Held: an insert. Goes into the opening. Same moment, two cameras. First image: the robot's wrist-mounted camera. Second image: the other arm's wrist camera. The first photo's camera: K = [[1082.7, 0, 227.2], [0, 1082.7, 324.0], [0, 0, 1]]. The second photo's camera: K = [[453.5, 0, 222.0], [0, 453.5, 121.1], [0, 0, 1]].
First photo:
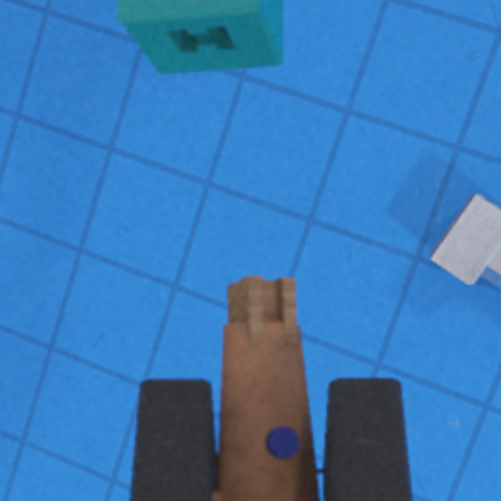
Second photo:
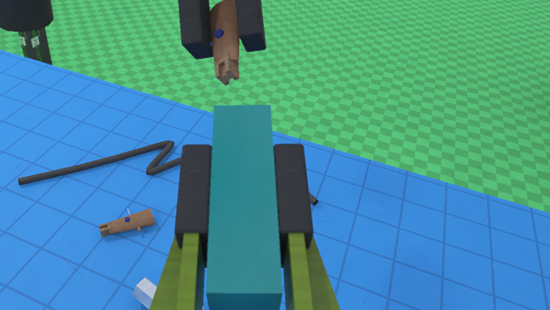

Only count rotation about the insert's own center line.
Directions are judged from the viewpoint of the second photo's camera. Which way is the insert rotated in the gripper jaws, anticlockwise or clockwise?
Anticlockwise
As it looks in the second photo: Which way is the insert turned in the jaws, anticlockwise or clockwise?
Anticlockwise
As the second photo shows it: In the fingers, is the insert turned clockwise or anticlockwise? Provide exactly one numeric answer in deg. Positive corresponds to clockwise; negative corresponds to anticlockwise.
-26
